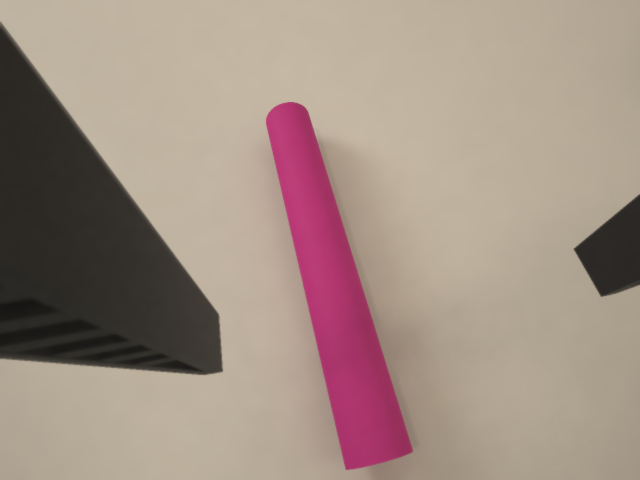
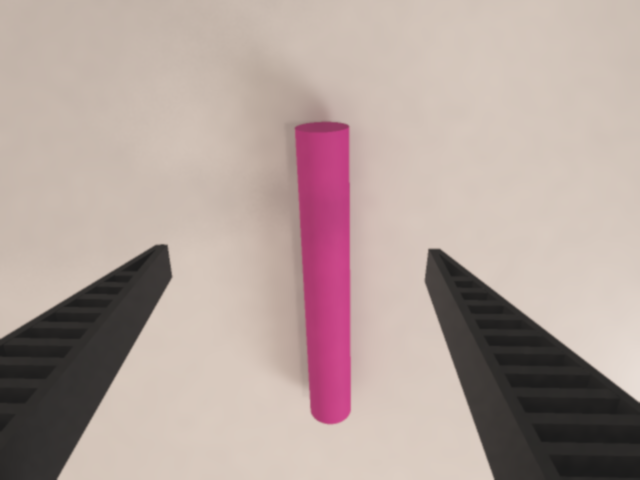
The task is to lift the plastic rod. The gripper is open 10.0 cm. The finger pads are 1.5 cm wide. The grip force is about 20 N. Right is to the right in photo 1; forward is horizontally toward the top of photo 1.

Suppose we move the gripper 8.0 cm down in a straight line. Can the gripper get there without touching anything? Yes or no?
Yes
